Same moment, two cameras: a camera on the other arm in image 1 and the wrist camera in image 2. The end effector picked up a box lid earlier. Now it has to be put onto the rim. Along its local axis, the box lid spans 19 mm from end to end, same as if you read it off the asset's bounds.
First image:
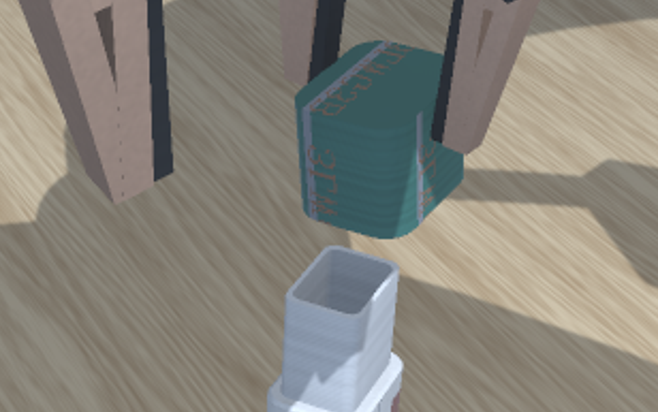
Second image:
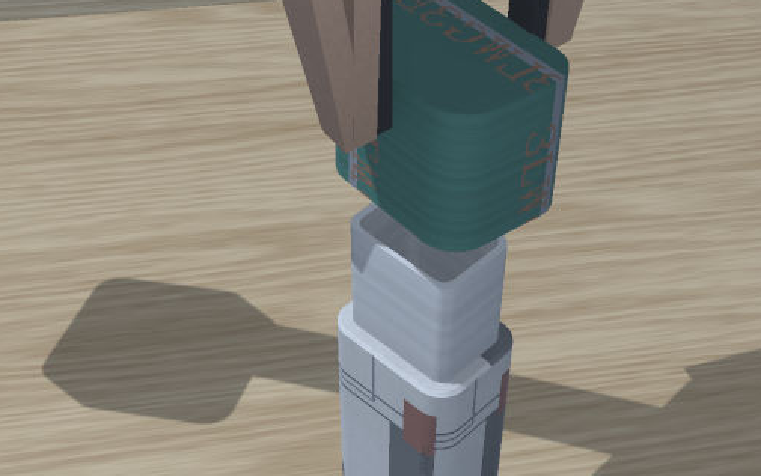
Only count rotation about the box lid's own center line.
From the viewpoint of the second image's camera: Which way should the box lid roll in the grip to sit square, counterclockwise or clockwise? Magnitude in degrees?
3° clockwise
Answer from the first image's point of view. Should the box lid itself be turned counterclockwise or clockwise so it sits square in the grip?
Clockwise
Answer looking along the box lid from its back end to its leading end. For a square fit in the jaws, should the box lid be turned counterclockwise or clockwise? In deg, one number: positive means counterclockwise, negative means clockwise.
-3
